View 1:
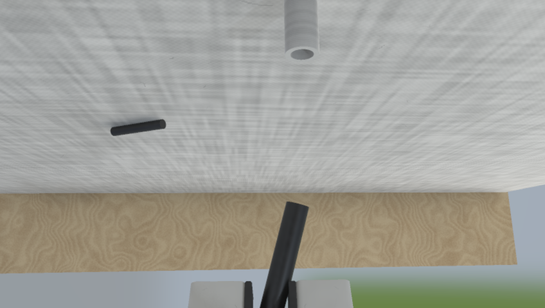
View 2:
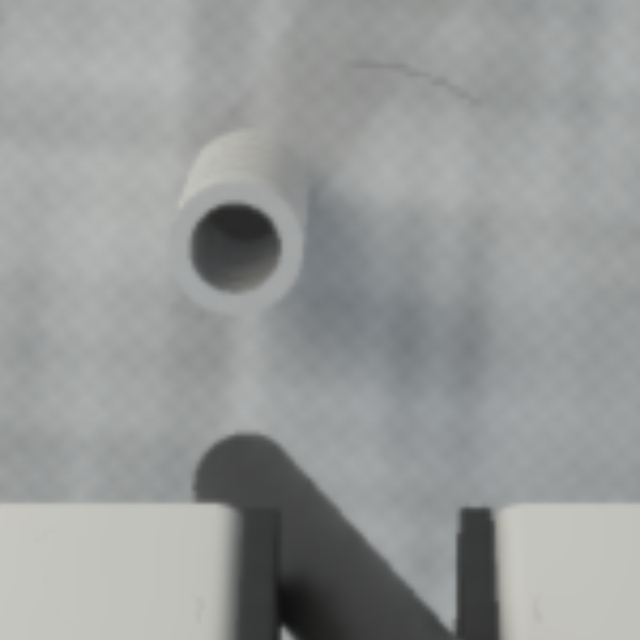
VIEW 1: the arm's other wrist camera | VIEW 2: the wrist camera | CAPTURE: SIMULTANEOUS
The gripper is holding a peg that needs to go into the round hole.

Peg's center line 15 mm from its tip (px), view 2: (306, 560)
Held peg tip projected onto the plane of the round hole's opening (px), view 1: (293, 47)
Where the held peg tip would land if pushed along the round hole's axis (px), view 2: (271, 308)
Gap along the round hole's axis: 43 mm
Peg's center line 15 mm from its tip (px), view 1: (283, 263)
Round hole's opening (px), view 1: (302, 54)
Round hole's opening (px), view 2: (235, 248)

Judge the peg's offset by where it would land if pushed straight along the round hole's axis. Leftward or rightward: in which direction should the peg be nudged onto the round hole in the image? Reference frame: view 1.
Rightward

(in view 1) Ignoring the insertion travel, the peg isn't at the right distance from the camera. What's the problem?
It's too close to the camera.
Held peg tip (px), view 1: (297, 204)
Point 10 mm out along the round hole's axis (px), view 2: (228, 278)
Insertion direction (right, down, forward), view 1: [-0.01, -0.98, 0.21]
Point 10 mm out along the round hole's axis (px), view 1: (303, 87)

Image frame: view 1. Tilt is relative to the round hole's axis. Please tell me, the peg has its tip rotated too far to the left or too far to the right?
Too far to the right.

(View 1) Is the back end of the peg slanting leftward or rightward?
It slants leftward.
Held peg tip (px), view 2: (243, 484)

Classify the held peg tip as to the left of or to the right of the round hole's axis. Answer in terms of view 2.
Right

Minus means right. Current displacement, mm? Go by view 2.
-3 mm

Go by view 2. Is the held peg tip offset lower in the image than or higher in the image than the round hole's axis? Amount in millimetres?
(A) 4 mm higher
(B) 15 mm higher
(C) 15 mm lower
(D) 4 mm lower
D

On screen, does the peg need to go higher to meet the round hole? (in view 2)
Yes
